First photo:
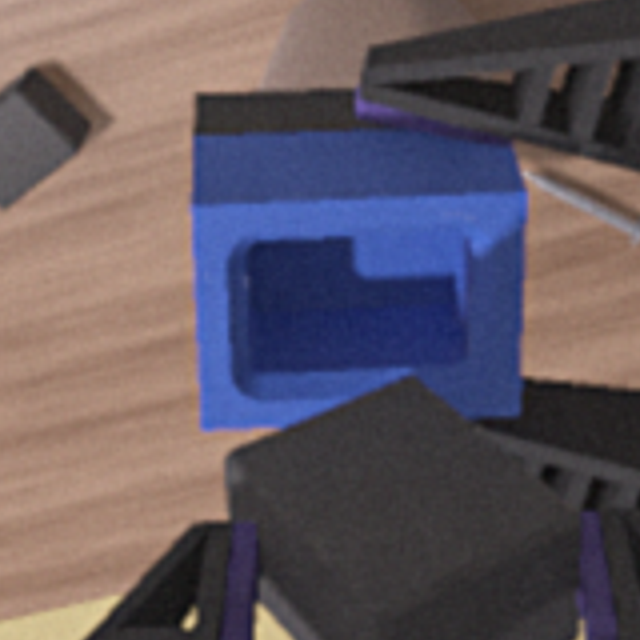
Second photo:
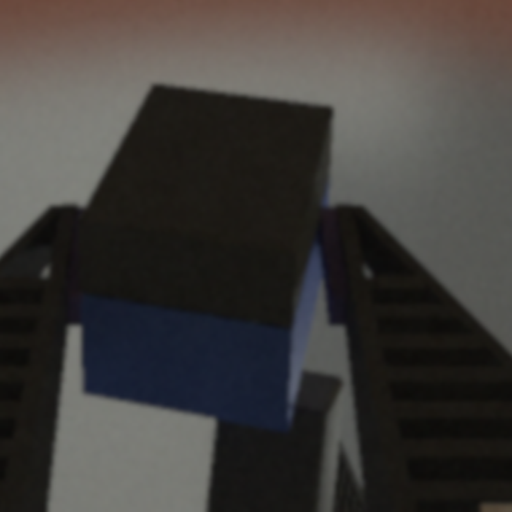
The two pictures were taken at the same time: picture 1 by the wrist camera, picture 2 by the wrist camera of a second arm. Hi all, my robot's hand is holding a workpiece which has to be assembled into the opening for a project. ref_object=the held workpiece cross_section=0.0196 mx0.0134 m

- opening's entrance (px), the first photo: (361, 314)
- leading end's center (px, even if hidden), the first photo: (321, 470)
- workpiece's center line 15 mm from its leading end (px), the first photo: (419, 564)
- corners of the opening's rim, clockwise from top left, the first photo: (245, 250), (475, 240), (472, 375), (250, 386)
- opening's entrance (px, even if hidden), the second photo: (212, 323)
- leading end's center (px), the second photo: (284, 383)
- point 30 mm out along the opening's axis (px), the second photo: (208, 510)
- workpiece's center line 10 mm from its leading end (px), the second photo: (276, 466)
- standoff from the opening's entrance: 11 mm
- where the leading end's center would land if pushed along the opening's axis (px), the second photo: (288, 312)
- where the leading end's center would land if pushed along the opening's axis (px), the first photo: (315, 397)
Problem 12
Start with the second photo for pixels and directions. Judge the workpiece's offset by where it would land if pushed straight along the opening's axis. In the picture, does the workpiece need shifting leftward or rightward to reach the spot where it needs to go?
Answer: It needs shifting leftward.
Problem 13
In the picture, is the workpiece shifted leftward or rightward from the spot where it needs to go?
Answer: It's shifted rightward.
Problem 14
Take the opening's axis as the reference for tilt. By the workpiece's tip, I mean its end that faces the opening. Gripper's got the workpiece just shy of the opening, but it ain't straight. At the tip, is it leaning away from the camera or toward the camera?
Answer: Away
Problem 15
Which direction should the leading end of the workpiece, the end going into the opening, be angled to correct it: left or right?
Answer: left
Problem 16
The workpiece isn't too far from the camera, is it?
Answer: Yes, it is.
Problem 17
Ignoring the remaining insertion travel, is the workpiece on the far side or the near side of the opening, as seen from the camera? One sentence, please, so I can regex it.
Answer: It is on the far side.
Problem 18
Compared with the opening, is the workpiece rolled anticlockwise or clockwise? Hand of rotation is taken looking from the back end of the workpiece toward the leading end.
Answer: anticlockwise
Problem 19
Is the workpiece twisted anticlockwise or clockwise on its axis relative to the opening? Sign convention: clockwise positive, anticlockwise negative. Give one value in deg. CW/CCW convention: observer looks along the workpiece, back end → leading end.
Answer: -2.1
